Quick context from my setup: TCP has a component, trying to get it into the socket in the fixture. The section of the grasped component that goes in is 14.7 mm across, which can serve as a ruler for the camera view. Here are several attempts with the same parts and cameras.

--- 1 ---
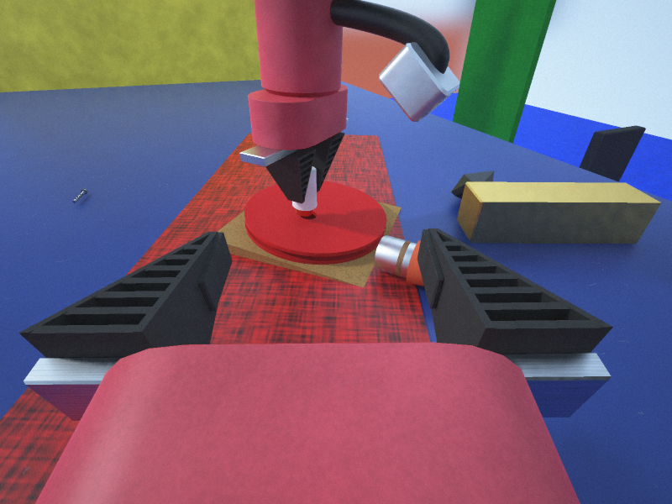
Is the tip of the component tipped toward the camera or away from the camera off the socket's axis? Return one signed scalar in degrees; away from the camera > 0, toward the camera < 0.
2
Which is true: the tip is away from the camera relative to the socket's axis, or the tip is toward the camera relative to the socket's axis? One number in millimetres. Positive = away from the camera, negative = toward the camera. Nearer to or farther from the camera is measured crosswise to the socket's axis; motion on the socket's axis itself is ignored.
-5.0
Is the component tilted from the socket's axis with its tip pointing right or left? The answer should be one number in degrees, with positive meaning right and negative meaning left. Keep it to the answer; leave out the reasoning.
-1
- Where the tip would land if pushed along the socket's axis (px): (304, 217)

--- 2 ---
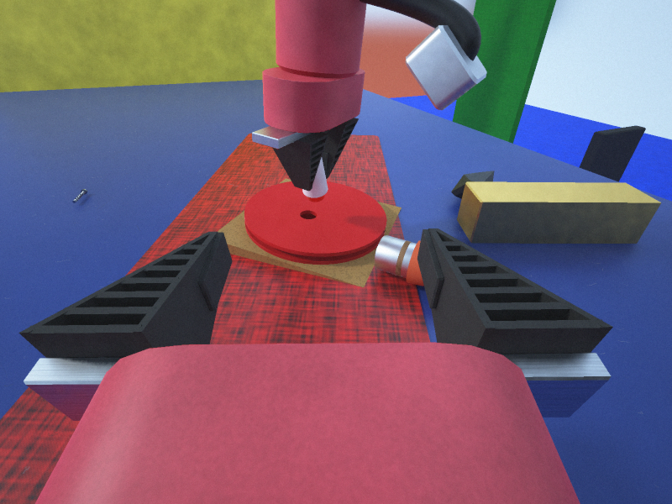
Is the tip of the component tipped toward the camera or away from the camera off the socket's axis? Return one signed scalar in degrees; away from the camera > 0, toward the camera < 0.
14
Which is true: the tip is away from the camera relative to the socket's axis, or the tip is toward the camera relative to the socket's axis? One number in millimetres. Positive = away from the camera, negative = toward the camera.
-3.1
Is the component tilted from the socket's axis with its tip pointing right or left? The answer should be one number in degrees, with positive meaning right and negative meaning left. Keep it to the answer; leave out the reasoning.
8
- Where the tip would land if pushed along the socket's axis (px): (314, 217)

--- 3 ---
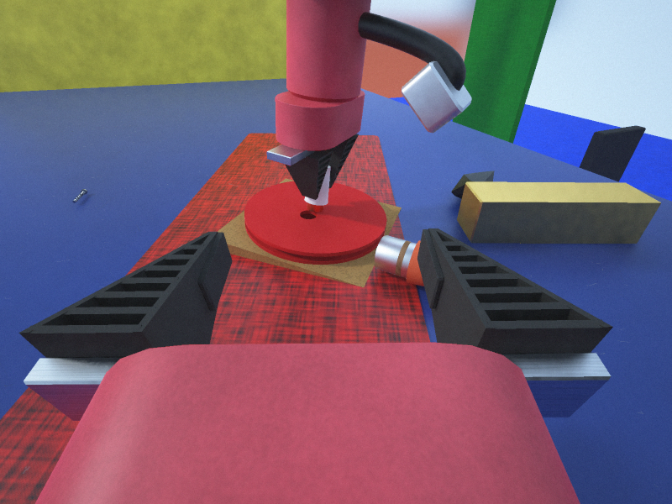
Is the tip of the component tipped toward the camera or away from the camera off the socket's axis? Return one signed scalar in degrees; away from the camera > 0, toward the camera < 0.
-9
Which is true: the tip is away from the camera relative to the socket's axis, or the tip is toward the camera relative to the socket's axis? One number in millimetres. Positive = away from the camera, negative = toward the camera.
8.3
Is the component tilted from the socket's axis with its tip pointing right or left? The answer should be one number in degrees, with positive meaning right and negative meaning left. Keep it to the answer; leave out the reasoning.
-5
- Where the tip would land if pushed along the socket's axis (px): (314, 210)

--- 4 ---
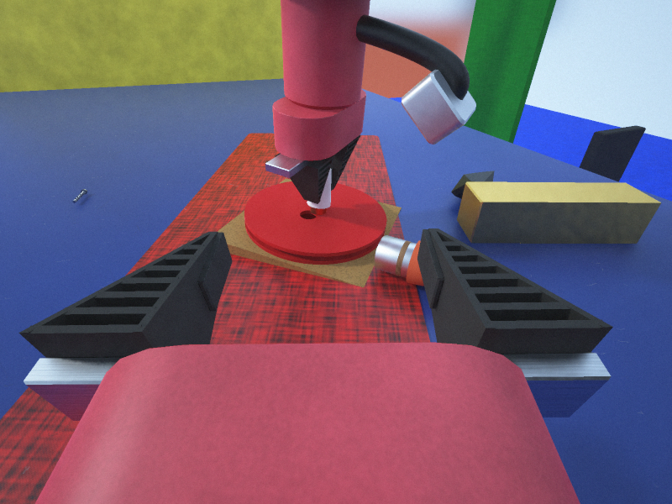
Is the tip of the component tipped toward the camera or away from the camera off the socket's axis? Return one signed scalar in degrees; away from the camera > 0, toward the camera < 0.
-5
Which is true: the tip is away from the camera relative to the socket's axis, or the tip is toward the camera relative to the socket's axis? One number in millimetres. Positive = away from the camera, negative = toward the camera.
5.5
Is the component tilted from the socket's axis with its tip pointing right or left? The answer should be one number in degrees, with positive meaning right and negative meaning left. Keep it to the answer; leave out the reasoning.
-2
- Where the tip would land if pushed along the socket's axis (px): (318, 212)

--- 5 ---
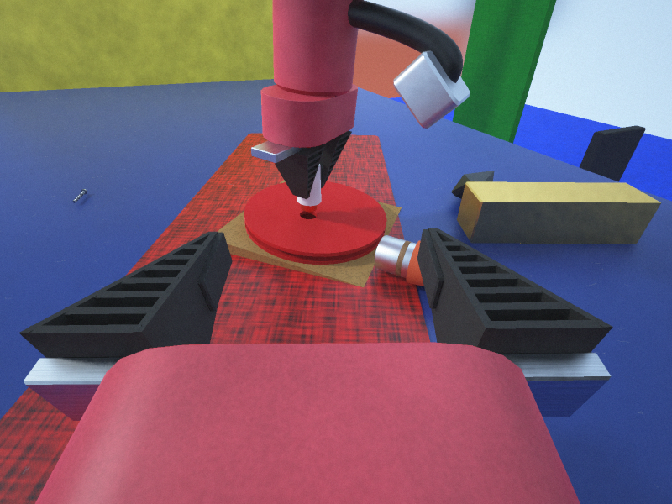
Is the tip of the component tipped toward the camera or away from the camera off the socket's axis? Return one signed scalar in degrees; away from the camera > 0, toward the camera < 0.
0
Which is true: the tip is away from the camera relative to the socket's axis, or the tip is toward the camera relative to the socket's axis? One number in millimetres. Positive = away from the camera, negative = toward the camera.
0.0
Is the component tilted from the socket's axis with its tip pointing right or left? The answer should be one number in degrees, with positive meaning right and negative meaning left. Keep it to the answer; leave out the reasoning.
0
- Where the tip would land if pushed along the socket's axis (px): (308, 214)
